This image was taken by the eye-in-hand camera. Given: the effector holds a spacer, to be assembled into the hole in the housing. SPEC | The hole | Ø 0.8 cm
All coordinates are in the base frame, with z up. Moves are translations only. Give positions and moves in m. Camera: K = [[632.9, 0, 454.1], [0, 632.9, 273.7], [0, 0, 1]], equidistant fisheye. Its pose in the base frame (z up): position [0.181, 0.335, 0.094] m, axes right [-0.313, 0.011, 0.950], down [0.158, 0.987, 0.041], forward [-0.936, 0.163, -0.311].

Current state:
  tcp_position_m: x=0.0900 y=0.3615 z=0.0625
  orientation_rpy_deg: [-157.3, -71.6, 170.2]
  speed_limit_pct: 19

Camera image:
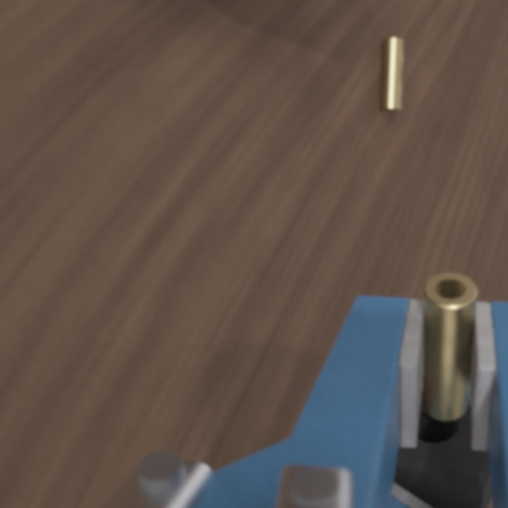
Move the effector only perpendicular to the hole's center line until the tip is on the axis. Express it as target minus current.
x=-0.0017 y=-0.0015 z=-0.0027
